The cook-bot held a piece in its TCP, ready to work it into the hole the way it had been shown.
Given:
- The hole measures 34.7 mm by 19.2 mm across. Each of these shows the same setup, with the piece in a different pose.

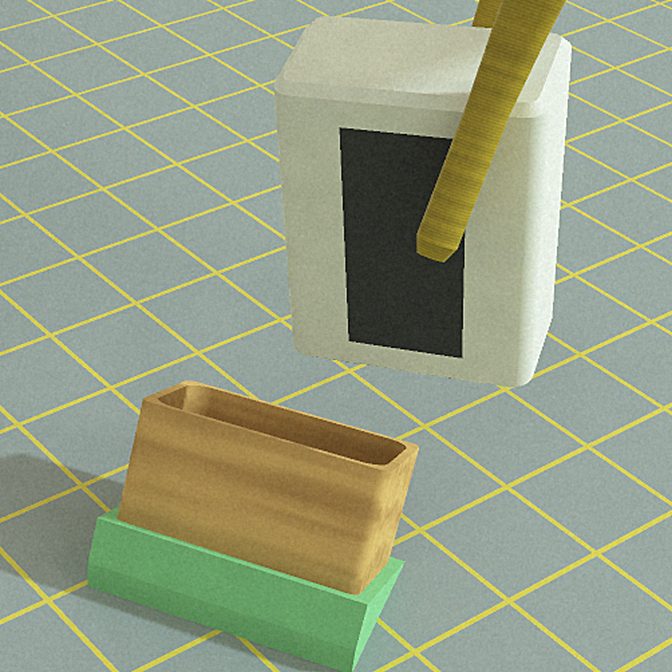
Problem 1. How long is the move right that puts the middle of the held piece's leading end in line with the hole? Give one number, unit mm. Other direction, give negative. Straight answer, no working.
-16.0

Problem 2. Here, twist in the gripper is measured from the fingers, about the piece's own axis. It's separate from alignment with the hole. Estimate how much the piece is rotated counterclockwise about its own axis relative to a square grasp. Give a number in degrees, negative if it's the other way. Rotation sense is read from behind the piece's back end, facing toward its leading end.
-16

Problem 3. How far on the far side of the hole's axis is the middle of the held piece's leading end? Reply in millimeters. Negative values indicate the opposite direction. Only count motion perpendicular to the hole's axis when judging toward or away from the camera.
-2.9

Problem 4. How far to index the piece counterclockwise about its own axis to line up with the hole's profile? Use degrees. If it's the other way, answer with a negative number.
-1

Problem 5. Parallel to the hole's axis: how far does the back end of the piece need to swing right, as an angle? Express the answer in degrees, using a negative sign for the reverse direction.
12
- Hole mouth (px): [282, 423]
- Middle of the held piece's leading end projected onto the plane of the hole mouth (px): [390, 453]

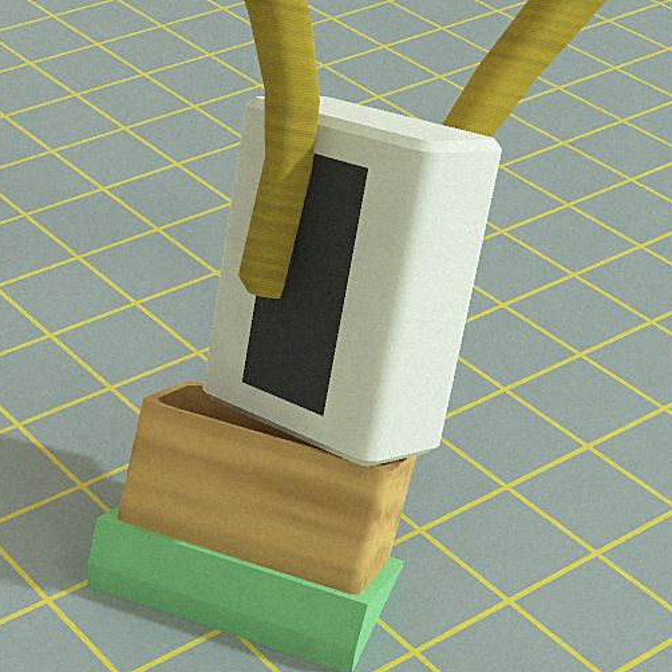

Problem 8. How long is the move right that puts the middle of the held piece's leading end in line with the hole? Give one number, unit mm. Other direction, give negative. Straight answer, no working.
-4.8

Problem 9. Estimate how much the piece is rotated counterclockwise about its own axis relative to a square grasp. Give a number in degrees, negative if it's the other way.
15

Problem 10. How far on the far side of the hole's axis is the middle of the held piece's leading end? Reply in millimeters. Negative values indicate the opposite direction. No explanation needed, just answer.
-0.5

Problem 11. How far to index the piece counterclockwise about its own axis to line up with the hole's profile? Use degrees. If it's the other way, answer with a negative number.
25

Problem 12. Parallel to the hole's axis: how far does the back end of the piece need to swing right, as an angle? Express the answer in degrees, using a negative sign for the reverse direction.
4
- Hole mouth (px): [282, 423]
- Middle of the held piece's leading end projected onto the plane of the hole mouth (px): [314, 431]

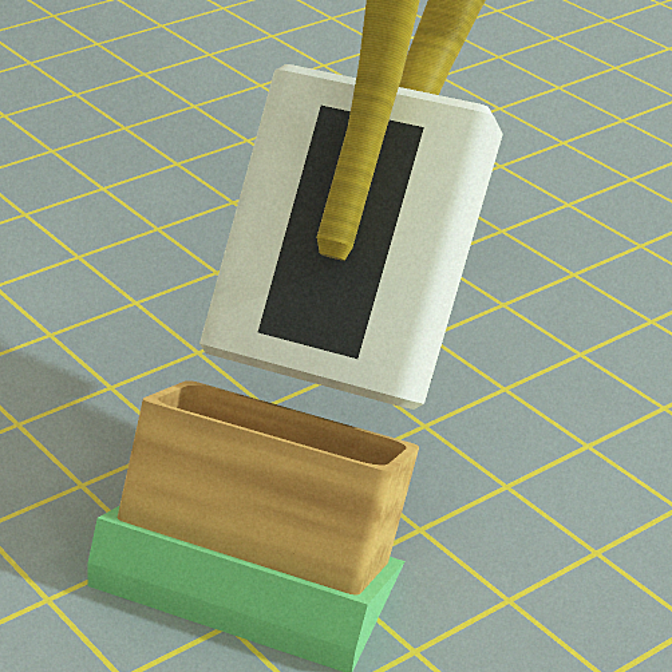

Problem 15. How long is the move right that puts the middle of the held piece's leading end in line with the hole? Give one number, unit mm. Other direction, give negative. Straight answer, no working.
-2.5

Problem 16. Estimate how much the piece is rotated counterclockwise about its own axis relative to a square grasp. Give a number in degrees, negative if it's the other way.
0

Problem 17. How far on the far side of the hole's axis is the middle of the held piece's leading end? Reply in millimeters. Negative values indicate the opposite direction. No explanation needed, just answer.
11.9

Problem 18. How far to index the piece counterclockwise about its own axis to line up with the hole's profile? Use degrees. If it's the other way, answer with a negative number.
0

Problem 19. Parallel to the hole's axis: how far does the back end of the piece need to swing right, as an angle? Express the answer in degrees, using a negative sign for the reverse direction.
-2
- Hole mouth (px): [282, 423]
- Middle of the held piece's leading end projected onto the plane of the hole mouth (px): [303, 410]
